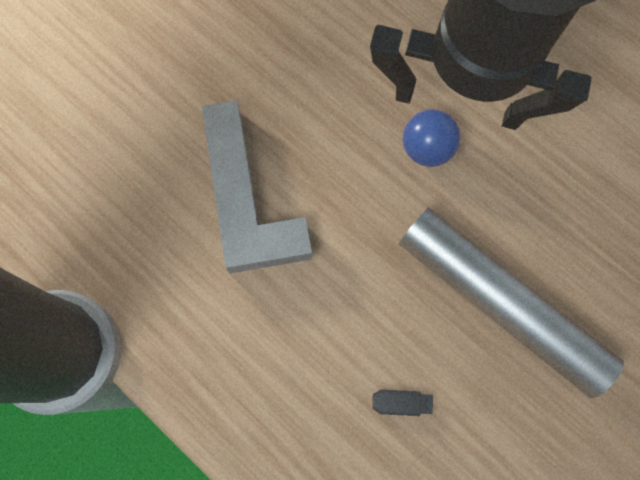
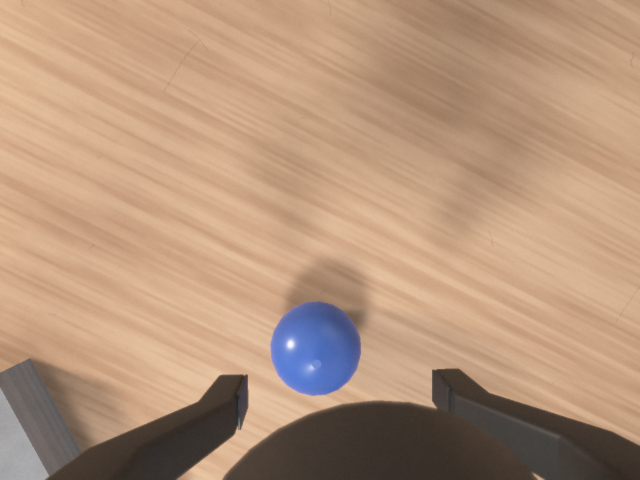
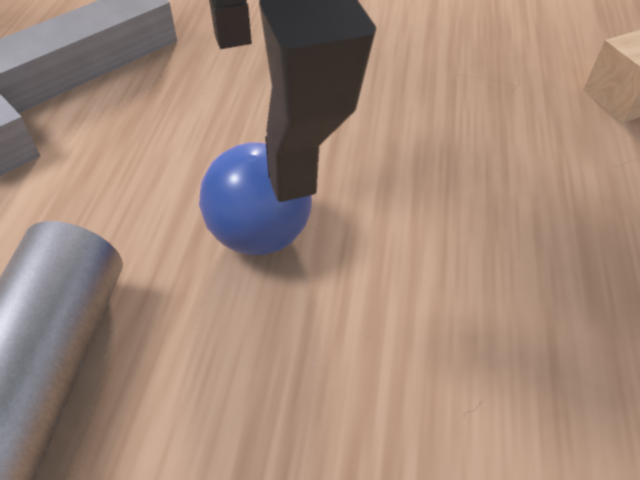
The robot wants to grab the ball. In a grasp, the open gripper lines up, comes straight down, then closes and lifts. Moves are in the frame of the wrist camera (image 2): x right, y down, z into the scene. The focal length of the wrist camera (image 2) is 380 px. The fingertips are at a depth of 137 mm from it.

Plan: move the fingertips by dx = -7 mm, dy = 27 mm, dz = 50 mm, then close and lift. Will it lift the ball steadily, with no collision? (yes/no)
no

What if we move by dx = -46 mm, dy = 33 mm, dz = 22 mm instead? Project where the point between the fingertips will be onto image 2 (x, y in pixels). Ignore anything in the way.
[228, 446]

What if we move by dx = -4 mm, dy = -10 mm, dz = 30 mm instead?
[326, 338]
